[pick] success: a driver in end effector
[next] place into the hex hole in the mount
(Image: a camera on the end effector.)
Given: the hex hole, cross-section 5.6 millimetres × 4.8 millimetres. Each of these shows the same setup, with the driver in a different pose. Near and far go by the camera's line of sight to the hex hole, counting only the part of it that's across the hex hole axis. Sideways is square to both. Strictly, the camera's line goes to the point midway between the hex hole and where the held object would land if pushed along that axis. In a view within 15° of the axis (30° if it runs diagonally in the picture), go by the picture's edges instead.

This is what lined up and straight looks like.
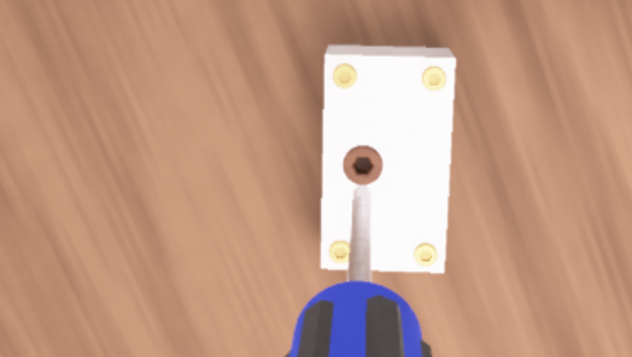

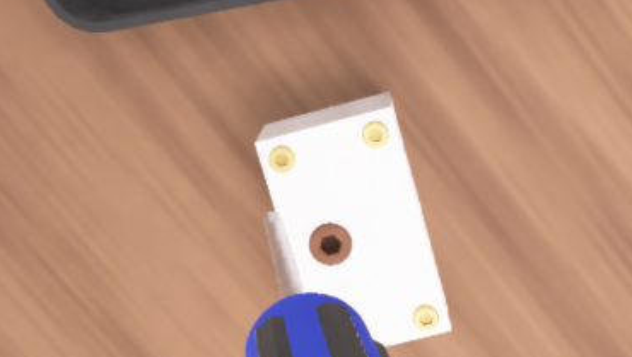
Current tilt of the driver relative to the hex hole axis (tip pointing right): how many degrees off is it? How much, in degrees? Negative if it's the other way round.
-9

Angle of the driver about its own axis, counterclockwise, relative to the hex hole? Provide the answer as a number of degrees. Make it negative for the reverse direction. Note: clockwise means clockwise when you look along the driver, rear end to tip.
-11

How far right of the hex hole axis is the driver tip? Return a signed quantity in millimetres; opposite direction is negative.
-15.5

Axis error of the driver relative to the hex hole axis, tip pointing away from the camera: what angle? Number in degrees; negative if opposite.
5

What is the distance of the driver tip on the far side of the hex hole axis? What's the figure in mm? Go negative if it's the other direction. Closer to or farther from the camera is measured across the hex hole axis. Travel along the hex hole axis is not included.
-4.8

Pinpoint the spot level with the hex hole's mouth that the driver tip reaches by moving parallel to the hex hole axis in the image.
(274, 215)

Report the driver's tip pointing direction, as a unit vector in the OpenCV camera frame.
[-0.14, -0.18, 0.97]

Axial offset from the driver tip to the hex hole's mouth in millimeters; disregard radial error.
2.9 mm

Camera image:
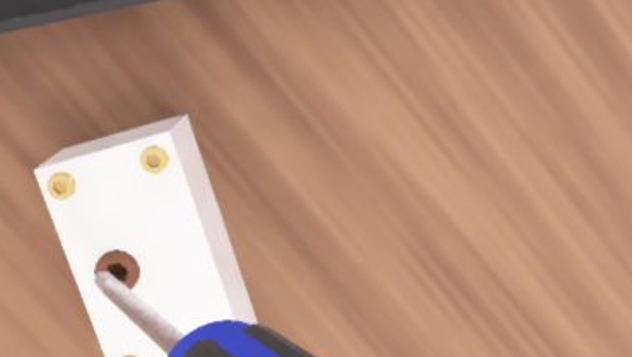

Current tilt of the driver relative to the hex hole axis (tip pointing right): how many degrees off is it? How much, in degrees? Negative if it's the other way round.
-29

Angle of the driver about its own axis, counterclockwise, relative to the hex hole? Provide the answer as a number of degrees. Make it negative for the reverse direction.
-18

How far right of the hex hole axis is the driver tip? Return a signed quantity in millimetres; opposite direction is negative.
-0.7

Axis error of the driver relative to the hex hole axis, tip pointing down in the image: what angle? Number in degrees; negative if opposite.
8

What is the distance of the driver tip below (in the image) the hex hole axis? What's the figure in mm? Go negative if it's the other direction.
-1.9

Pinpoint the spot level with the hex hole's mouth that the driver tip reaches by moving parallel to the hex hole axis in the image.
(112, 266)

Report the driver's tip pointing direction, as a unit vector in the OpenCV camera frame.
[-0.45, -0.07, 0.89]

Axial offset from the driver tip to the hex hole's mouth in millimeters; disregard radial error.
8.8 mm

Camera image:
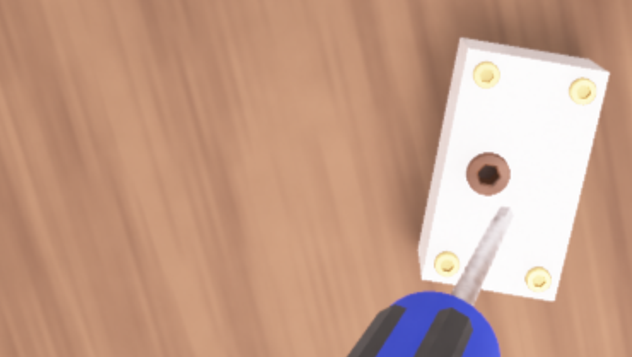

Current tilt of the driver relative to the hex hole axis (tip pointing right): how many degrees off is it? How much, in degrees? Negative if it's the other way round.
13

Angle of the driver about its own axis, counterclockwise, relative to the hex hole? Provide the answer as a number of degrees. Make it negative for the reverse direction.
6

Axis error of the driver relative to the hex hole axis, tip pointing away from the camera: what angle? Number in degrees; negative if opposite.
9

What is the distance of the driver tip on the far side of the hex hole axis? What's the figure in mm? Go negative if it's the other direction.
7.7

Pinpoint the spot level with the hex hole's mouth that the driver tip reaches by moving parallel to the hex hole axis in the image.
(499, 202)

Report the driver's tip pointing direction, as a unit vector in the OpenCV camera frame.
[0.30, -0.20, 0.93]

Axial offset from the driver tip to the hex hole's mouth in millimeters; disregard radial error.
9.1 mm

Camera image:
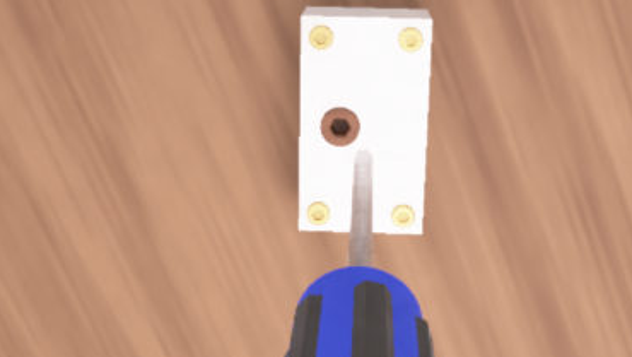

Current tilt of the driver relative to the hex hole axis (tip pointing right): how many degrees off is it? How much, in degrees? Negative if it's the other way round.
0

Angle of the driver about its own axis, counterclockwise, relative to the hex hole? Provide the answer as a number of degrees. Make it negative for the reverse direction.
10

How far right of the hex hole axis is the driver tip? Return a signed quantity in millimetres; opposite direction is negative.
6.7

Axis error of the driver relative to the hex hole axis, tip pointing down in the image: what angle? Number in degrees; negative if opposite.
-2

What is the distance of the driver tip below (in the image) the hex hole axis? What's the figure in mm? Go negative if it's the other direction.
0.0

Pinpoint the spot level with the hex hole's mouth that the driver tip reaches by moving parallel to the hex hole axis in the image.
(364, 128)

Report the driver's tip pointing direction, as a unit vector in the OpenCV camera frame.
[0.04, -0.31, 0.95]

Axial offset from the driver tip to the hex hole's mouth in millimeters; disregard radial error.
Hard to tell when looking along the axis: probably 8 to 34 mm. A look from the side would help.

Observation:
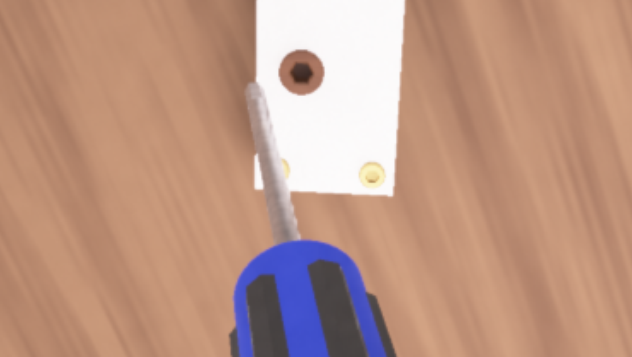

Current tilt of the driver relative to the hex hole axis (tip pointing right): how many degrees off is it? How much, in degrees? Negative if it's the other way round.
-12

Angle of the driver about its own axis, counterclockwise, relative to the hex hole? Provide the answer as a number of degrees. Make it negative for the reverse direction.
6

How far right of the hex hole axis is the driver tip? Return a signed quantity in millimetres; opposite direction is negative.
-10.7

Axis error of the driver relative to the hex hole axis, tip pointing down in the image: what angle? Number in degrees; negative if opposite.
-9

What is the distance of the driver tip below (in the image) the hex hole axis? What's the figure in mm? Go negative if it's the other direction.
2.6

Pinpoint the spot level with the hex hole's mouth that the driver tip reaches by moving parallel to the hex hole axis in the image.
(257, 83)

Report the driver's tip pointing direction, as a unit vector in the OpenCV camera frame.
[-0.16, -0.44, 0.88]

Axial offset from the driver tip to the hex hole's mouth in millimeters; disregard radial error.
Hard to tell when looking along the axis: probably 0 to 12 mm. A look from the side would help.
